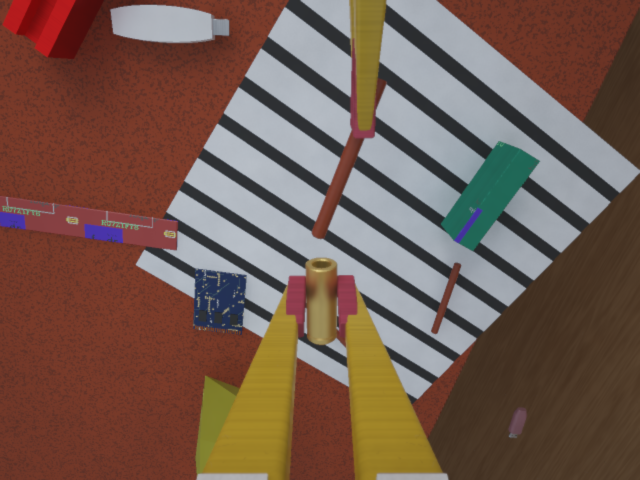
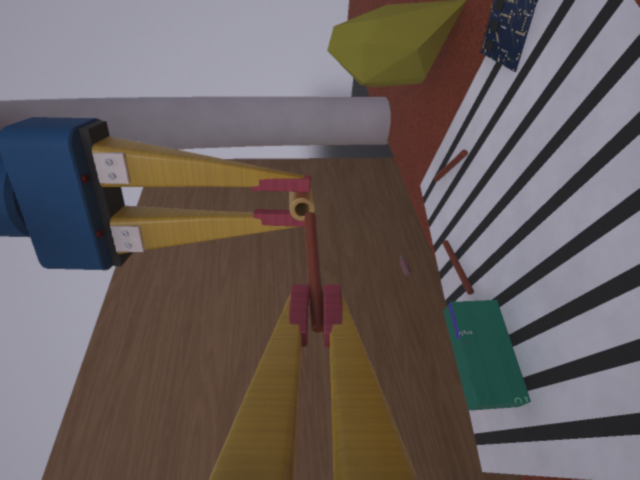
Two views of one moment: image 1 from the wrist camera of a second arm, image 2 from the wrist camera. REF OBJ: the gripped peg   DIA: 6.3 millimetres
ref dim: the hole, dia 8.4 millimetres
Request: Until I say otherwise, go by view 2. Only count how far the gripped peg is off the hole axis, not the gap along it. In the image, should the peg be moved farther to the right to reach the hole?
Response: No

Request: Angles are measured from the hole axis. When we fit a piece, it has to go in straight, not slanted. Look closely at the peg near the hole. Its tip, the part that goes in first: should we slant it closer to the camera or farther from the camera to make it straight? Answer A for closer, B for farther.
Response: B

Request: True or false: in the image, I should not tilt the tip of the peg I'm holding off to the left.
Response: False

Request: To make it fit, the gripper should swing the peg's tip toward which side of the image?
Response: Left

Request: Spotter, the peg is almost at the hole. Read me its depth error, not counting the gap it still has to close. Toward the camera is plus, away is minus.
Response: +1.3 mm
